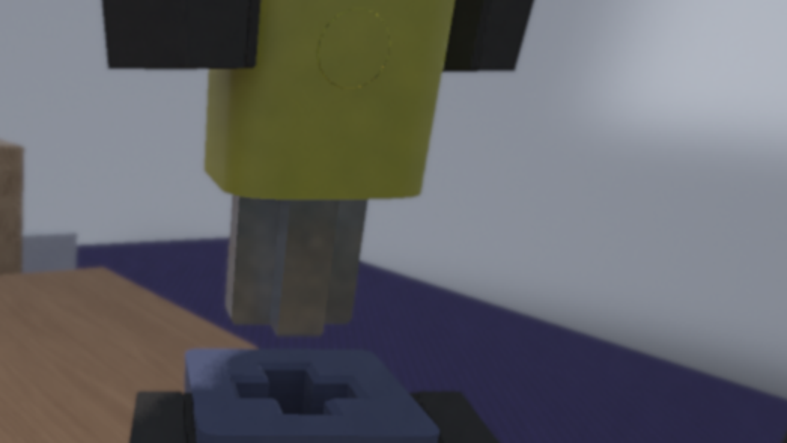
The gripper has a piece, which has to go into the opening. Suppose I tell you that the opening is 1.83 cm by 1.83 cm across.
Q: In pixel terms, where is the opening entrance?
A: x=296, y=386
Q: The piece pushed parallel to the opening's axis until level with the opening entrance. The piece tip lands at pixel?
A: x=279, y=389
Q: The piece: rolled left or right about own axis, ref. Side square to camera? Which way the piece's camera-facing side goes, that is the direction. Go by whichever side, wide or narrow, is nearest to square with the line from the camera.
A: right
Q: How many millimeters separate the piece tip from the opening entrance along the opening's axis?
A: 12 mm
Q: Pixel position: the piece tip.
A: x=286, y=317
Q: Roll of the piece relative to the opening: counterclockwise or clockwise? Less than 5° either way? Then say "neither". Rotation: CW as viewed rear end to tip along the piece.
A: neither
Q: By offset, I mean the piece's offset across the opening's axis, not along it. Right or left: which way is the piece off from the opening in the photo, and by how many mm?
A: Left, 3 mm
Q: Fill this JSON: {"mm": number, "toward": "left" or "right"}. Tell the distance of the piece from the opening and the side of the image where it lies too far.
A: {"mm": 3, "toward": "left"}
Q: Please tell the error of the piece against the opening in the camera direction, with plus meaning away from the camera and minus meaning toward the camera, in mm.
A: -2 mm
